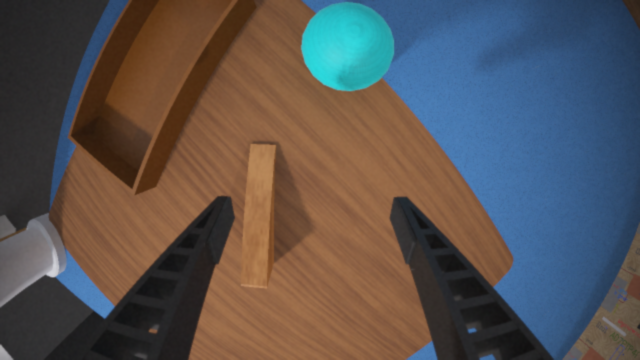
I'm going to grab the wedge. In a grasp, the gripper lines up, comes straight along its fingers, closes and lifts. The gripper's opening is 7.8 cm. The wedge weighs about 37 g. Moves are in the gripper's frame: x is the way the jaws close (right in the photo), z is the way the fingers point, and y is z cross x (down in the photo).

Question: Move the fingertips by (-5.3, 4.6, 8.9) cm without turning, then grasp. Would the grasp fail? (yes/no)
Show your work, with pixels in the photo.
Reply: Open fingertips: (209, 189) and (295, 190)
Their height above the table: 1.1 cm
Way in: clear.
The fingers overlap it by 1.3 cm from their tips.
Width at the pads: 2.2 cm
Once gripped, the pads press on it head-on.
Weight: about 37 g
Center of mass: (259, 230)
The pads can hold that.
Answer: no

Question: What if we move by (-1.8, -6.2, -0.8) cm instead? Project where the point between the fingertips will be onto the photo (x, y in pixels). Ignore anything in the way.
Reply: (263, 77)

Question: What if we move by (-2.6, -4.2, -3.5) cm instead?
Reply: (224, 160)

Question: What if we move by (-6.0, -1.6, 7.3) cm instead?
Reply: (228, 127)

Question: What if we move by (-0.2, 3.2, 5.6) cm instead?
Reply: (309, 197)

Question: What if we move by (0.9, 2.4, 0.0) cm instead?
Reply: (329, 243)

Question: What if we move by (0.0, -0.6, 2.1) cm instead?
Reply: (312, 176)

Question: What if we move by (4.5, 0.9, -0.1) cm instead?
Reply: (399, 221)

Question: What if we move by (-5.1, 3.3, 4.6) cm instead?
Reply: (240, 206)
